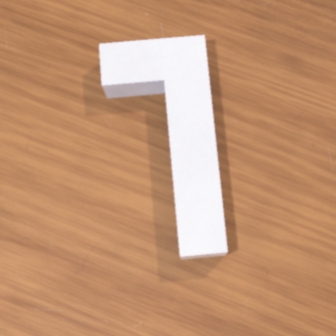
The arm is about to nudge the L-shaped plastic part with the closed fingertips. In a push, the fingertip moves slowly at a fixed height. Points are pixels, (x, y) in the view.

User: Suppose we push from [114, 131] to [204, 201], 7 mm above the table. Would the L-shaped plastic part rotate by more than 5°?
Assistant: Yes
